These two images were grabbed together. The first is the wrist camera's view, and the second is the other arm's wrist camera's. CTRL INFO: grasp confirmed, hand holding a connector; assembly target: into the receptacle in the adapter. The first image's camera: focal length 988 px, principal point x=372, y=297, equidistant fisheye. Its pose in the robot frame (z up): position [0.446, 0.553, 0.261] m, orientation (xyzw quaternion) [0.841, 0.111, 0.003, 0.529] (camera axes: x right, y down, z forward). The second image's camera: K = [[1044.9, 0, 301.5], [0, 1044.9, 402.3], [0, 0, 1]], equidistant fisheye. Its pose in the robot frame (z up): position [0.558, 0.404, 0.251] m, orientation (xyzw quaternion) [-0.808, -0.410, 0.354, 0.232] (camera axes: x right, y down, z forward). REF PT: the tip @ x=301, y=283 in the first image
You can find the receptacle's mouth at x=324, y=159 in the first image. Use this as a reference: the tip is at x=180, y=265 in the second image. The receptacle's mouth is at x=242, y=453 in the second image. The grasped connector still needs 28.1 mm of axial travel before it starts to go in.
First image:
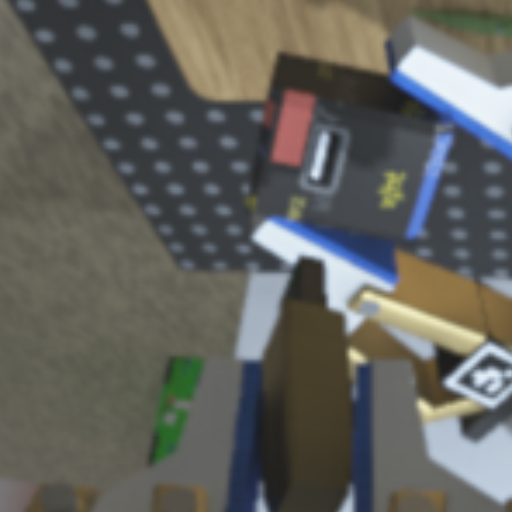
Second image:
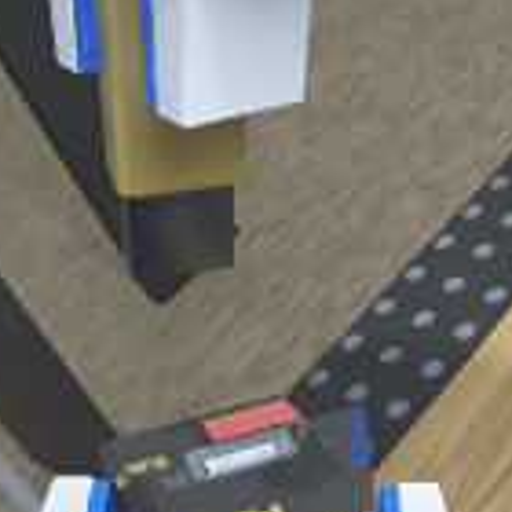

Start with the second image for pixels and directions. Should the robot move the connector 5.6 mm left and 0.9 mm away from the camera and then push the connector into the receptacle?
No. That move goes the wrong way. Tilt the connector's tail end 2° left and 6° away from the camera, pivoting on its tip. Twist it 7° counterclockwise, as seen from its tail end. Move the connector 5.6 mm right and 0.9 mm away from the camera. Then slide it straight in.
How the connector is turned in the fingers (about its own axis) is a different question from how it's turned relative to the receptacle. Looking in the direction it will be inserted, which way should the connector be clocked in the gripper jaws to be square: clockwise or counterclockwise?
Counterclockwise
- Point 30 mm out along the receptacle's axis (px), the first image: x=311, y=265
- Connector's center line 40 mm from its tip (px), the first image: x=308, y=482
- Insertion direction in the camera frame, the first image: [0.03, -0.66, 0.75]
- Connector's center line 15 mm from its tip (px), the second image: x=174, y=147
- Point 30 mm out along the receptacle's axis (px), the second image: x=227, y=243
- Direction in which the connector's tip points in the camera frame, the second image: [-0.02, 0.77, 0.63]
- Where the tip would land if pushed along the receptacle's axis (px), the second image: x=199, y=461
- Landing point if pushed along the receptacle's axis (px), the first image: x=314, y=183
